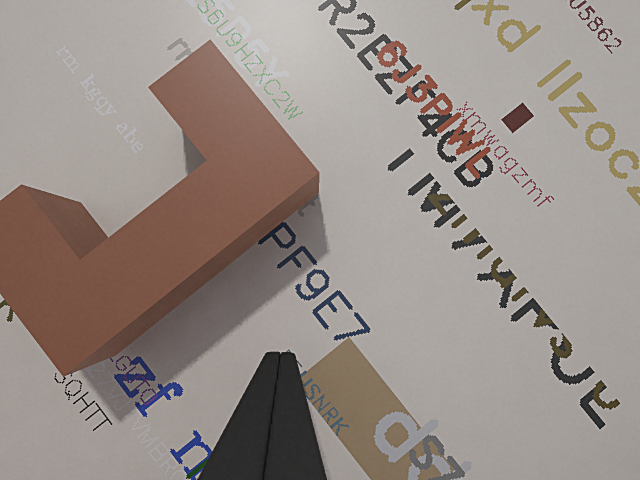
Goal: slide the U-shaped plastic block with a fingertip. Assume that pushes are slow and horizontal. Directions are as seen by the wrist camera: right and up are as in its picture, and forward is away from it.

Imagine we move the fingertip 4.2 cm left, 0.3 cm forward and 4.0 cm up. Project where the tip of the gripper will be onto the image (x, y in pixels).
[144, 228]

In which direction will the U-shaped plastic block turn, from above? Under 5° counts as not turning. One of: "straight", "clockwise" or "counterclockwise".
clockwise

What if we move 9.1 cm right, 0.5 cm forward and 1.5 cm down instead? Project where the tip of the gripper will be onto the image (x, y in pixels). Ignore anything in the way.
[574, 408]
